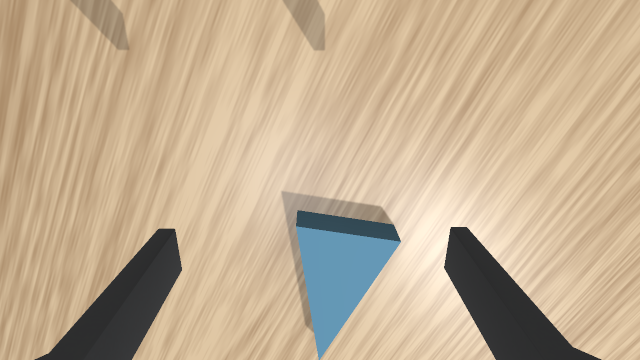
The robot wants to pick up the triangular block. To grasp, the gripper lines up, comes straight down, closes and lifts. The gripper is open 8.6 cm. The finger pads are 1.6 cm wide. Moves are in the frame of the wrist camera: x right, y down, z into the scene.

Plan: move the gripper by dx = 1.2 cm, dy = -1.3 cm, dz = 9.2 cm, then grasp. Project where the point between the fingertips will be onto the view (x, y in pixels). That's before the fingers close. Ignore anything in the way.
(337, 195)

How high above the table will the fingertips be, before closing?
0.3 cm

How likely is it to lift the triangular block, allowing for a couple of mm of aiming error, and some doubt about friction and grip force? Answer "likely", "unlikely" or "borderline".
unlikely

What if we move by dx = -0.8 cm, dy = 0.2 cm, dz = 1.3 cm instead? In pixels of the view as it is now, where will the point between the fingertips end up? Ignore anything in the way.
(290, 248)

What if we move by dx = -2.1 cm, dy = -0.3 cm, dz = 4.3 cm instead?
(269, 224)

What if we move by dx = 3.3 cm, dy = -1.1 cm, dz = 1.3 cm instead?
(406, 210)

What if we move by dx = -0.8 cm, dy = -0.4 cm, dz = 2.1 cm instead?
(293, 227)

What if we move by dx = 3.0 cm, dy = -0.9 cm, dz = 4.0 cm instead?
(385, 210)

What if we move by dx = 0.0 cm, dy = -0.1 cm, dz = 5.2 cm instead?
(315, 225)
